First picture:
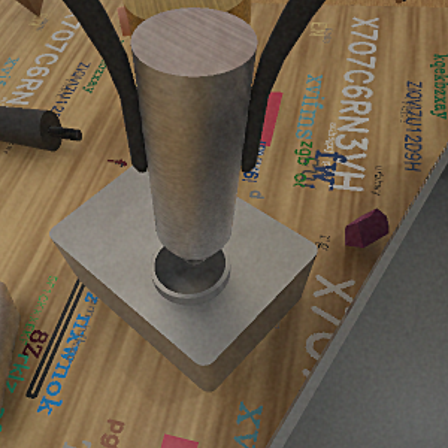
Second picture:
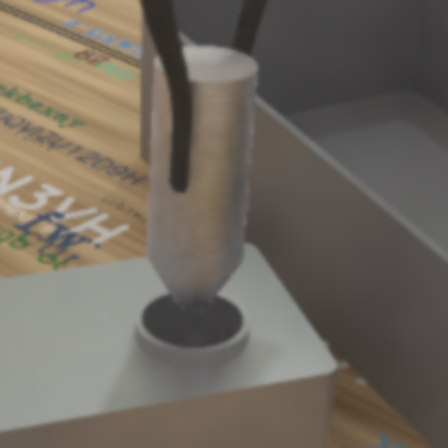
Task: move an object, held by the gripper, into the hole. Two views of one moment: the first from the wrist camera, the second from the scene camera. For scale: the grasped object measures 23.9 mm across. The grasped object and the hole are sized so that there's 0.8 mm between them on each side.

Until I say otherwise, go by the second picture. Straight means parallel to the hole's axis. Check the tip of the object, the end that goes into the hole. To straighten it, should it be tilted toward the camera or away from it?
Away from it
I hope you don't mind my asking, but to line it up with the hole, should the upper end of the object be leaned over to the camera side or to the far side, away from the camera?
Camera side
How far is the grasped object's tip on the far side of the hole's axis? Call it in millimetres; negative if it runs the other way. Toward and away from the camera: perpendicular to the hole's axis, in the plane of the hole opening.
2.1
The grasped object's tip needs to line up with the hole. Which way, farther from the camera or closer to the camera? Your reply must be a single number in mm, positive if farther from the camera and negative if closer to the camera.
-2.1
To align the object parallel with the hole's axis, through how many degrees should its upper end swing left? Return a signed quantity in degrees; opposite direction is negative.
1
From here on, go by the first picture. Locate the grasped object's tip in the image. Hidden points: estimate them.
(194, 256)
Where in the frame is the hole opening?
(189, 263)
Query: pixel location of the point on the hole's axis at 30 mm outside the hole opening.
(179, 197)
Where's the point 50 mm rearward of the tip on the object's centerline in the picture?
(194, 111)
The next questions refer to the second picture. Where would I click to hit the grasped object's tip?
(192, 306)
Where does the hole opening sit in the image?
(192, 318)
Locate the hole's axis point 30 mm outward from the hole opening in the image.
(195, 213)
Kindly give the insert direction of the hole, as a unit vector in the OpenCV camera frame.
[-0.02, 0.84, 0.54]
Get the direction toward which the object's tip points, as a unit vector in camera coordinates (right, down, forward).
[-0.04, 0.88, 0.46]
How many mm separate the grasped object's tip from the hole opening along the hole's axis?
2.3 mm
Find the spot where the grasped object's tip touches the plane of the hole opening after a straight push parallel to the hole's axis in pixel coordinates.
(191, 314)
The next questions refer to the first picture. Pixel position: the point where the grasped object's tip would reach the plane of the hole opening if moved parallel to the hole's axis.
(194, 260)
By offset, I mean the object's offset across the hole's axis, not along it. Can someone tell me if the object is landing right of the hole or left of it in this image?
It's landing right of it.
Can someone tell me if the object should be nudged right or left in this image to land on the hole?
It should be nudged left.
